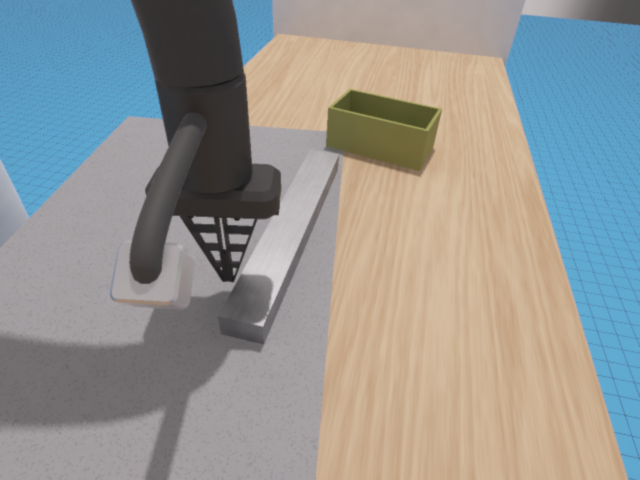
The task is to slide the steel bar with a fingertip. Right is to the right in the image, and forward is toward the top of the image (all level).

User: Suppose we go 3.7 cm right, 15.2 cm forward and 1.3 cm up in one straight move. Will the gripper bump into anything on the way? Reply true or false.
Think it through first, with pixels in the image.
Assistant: Path of the gripper's tip: (228, 279) to (282, 175)
Height above the table: 1.4 cm to 2.7 cm
Nothing is in the way.
Answer: false
